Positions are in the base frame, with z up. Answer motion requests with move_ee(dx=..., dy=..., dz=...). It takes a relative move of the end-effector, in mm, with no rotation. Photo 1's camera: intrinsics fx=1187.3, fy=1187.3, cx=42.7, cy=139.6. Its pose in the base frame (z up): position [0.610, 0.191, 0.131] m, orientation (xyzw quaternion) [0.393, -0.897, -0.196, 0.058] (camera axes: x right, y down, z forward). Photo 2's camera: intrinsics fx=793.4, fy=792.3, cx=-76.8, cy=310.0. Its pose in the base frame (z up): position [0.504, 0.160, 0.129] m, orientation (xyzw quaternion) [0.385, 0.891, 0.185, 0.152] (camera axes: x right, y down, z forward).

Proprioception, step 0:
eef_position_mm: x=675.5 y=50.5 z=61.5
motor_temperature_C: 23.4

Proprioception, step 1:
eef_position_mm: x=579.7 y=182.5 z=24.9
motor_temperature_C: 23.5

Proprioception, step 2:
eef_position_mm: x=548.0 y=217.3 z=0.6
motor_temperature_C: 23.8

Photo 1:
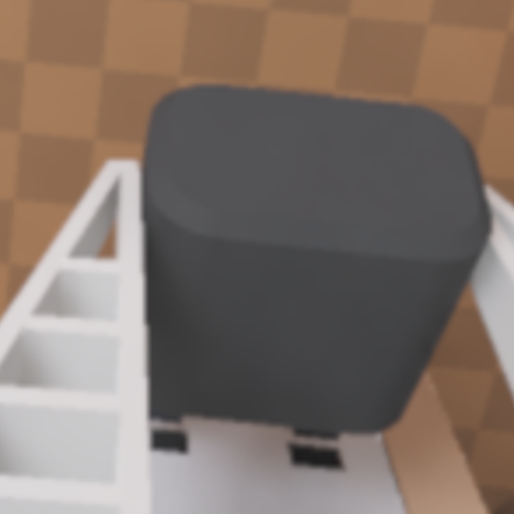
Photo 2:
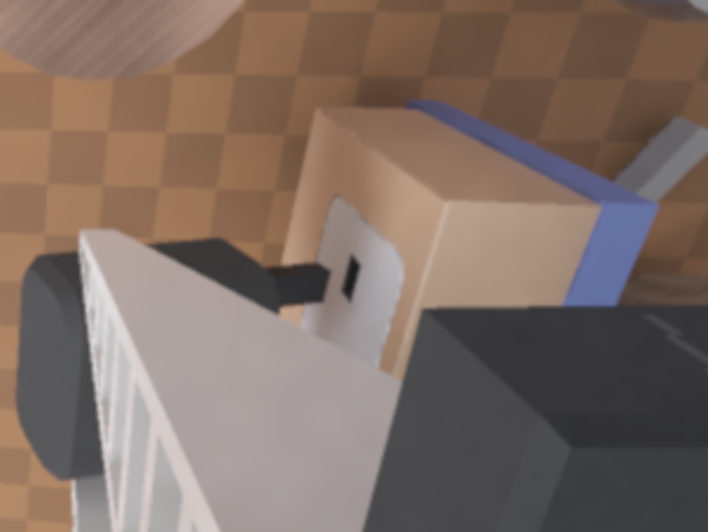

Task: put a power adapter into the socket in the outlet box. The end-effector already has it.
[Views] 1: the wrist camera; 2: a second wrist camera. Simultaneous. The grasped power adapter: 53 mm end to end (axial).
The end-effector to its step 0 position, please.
move_ee(dx=127.5, dy=-166.8, dz=60.9)

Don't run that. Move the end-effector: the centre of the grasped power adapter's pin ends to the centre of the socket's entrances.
move_ee(dx=-3.7, dy=2.6, dz=0.4)
